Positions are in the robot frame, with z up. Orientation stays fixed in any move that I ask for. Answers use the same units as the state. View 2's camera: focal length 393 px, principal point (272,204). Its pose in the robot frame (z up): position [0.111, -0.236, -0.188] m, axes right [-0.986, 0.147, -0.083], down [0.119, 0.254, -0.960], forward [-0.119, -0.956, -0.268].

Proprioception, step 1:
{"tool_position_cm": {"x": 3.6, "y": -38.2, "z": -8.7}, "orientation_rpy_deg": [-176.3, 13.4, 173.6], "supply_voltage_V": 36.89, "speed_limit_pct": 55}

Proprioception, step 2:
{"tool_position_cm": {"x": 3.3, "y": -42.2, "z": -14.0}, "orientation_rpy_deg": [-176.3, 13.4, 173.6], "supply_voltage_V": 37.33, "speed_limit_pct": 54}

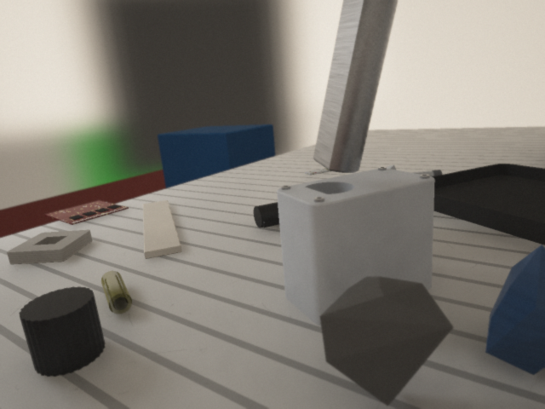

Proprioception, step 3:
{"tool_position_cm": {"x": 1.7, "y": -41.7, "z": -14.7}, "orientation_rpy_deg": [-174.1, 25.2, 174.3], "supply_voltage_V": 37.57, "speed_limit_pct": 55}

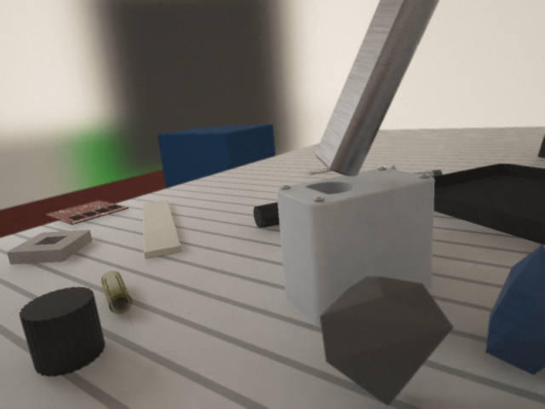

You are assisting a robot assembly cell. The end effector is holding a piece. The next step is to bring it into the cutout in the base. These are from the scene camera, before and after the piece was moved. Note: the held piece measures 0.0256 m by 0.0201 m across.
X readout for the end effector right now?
1.7 cm
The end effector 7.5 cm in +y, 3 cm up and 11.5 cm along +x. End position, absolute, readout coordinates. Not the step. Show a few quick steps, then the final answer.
Now at {"x": 1.7, "y": -41.7, "z": -14.7}
Move by {"x": 11.5, "y": 7.5, "z": 3.0}
x: 1.7 + 11.5 = 13.2
y: -41.7 + 7.5 = -34.2
z: -14.7 + 3.0 = -11.7
Answer: {"x": 13.2, "y": -34.2, "z": -11.7}
